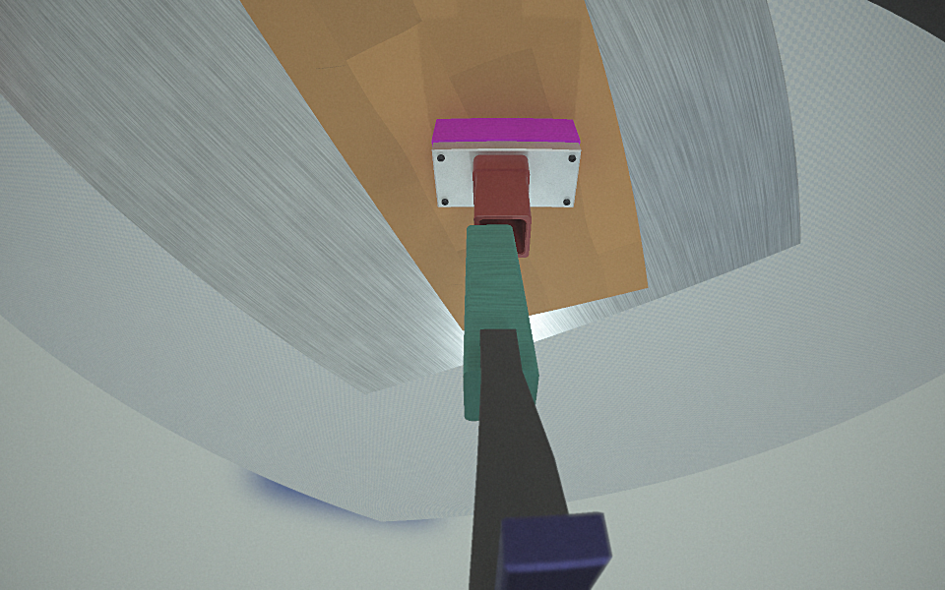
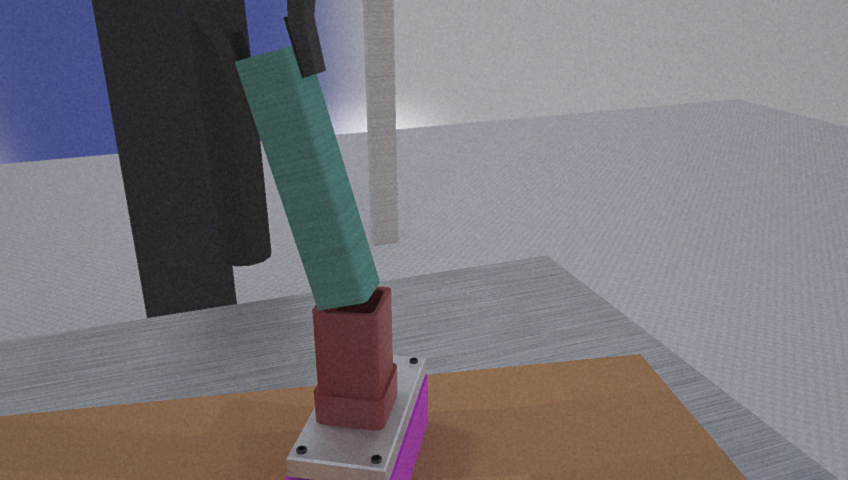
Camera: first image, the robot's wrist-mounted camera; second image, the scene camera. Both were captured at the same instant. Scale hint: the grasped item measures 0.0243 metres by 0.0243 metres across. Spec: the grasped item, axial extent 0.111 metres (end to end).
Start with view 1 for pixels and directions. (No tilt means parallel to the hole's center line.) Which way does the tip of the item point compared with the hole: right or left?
Left
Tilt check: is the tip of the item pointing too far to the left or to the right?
left
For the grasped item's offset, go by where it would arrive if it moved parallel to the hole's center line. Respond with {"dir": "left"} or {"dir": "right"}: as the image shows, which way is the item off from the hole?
{"dir": "left"}
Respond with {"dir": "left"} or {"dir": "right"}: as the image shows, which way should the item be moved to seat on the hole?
{"dir": "right"}
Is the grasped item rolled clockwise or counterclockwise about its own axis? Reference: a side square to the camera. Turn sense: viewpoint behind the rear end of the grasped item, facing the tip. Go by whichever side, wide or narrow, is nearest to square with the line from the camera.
Clockwise
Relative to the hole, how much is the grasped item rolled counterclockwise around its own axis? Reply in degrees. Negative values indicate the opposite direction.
-1.2
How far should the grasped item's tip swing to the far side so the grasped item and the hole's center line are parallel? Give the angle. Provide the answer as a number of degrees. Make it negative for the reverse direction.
-15.4
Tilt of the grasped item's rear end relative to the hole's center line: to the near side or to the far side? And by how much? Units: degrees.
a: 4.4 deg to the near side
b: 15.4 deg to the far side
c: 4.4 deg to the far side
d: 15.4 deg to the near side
d
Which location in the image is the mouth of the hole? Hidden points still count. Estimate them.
x=502, y=237
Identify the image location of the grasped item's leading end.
x=489, y=245
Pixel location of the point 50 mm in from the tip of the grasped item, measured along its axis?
x=493, y=296
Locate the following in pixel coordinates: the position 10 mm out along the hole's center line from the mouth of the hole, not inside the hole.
x=502, y=250
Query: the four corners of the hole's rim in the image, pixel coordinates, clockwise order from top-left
x=479, y=220, x=526, y=220, x=524, y=254, x=480, y=254
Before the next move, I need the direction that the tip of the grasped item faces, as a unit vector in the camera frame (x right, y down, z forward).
[0.00, -0.55, 0.84]
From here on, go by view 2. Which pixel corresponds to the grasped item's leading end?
x=349, y=295
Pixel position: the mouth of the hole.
x=352, y=298
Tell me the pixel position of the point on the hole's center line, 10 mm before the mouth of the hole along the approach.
x=351, y=279
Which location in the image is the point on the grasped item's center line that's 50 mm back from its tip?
x=316, y=191
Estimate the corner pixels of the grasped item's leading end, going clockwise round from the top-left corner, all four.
x=334, y=288, x=381, y=280, x=366, y=302, x=316, y=310
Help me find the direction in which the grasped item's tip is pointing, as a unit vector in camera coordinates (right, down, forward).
[0.26, 0.92, 0.28]
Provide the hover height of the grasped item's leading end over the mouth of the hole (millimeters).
5.4 mm
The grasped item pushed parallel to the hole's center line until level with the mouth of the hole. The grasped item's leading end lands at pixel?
x=349, y=305
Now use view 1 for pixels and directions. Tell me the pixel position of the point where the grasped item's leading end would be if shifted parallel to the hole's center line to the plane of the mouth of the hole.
x=489, y=238
